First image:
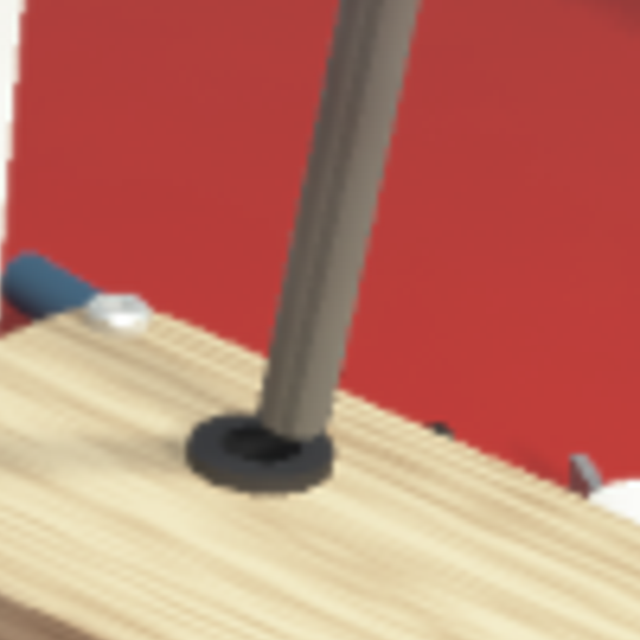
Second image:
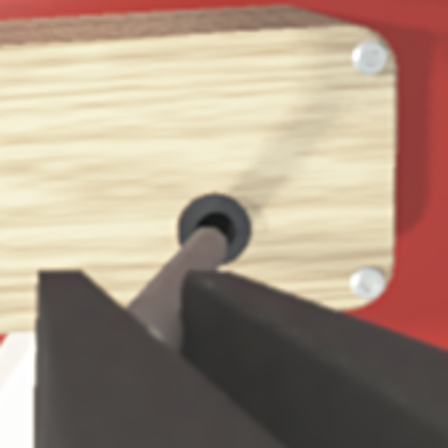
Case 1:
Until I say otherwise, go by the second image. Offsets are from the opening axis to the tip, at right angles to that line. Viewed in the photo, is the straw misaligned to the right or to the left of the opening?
Left
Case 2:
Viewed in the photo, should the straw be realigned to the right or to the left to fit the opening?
Right
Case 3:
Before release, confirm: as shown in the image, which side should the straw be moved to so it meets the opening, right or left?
Right
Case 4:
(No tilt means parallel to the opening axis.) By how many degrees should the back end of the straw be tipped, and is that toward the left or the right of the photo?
17.7°, toward the right.
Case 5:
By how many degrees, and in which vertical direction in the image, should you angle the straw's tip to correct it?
11.7° up
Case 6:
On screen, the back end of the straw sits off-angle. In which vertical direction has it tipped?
Up
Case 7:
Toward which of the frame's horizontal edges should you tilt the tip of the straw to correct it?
Toward the top edge
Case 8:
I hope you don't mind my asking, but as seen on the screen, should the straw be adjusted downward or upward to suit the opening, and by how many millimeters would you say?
Upward, 1.6 mm
